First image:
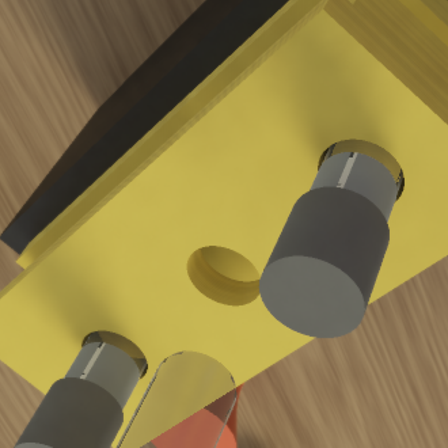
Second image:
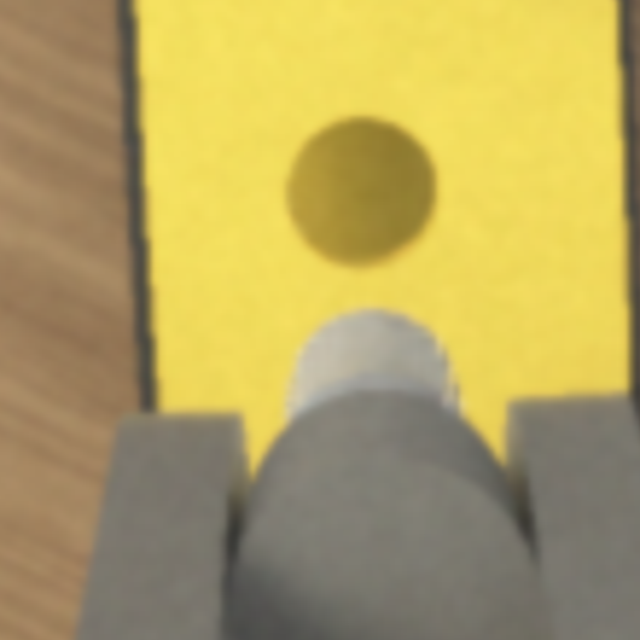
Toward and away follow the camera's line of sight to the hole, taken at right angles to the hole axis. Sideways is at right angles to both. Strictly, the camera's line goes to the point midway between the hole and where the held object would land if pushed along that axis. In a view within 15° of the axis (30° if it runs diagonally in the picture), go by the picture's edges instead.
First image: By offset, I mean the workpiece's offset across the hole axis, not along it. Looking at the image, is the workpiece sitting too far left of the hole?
No
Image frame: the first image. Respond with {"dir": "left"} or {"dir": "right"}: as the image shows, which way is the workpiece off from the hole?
{"dir": "right"}
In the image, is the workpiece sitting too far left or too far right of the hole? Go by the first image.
Right
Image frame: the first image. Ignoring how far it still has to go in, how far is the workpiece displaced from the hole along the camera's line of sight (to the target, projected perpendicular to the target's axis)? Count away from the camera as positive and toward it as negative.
-8.2 mm
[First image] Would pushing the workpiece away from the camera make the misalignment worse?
No
